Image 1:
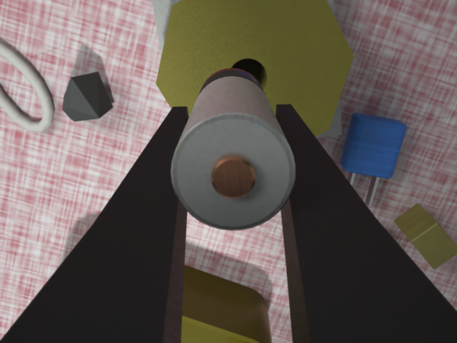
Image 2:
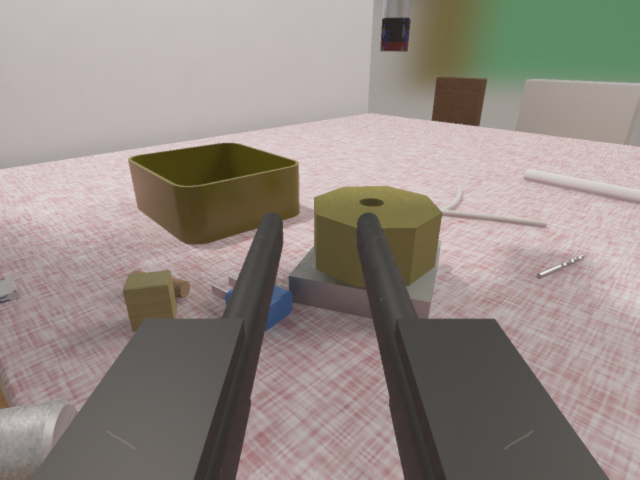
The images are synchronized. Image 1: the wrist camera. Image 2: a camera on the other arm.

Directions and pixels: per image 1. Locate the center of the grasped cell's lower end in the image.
[231, 101]
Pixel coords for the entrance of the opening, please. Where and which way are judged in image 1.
[247, 78]
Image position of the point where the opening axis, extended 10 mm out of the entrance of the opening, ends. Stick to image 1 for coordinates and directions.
[248, 81]
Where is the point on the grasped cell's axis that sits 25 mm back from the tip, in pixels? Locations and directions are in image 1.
[232, 126]
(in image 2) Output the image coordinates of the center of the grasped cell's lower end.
[393, 51]
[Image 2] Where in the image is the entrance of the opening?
[371, 202]
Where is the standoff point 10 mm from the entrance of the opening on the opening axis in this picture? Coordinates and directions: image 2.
[372, 186]
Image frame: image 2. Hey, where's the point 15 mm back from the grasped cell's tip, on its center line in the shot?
[396, 19]
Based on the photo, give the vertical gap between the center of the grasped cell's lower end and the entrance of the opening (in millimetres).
82
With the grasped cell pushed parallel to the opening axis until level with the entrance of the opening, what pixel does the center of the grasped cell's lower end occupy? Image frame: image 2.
[382, 200]
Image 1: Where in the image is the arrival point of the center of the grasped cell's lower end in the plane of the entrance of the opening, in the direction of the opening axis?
[231, 65]
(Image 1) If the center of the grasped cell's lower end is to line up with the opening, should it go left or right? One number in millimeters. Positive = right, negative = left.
7
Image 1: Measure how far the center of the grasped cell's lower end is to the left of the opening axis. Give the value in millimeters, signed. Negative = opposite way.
7
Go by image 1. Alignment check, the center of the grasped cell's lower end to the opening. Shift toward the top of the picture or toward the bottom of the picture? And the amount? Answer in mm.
5 mm down
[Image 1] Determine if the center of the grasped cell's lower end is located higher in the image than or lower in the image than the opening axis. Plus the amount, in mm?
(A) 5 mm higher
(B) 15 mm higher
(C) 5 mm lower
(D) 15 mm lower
A
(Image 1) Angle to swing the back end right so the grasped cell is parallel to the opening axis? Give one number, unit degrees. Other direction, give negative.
0.0
